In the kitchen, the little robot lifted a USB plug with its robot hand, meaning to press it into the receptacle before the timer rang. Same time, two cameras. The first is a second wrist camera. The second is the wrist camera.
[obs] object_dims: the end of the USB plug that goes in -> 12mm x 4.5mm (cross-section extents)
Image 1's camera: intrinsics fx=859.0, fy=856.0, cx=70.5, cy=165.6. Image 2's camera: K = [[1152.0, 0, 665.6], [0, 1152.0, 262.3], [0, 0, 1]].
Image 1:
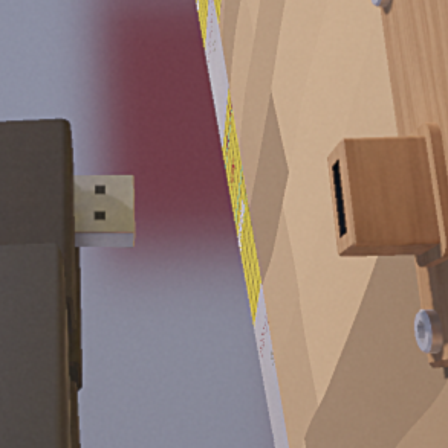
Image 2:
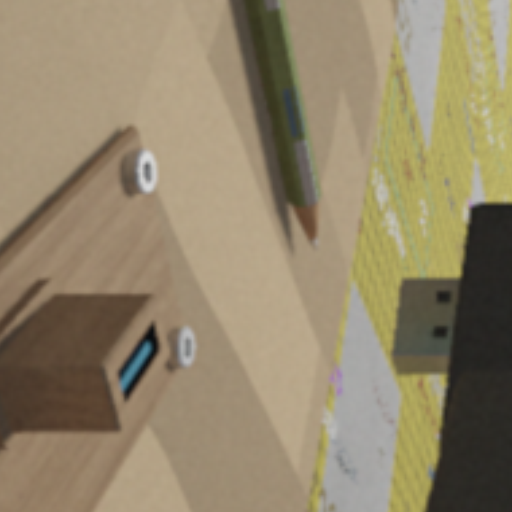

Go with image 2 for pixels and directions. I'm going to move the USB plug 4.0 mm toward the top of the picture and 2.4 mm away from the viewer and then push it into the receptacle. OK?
Not yet. That move goes the wrong way. Turn the USB plug 22° clockwise, as seen from its back end. Move the USB plug 4.0 mm toward the bottom of the picture and 2.4 mm away from the viewer. Then slide it straight in.
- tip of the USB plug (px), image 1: (134,210)
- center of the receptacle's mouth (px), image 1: (339,198)
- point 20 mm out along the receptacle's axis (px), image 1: (213,202)
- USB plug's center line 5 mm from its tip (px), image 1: (104,210)
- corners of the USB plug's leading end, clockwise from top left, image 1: (133,174), (135,232), (134,248), (133,190)
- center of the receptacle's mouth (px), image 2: (140,360)
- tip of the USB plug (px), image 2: (397,326)
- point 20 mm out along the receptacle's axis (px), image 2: (300,359)
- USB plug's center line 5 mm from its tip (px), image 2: (438,325)
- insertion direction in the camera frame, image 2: [-1.00, 0.00, -0.03]
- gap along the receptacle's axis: 32.6 mm
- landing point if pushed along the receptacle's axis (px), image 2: (132,327)
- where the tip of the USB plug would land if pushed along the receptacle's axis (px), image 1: (332,204)
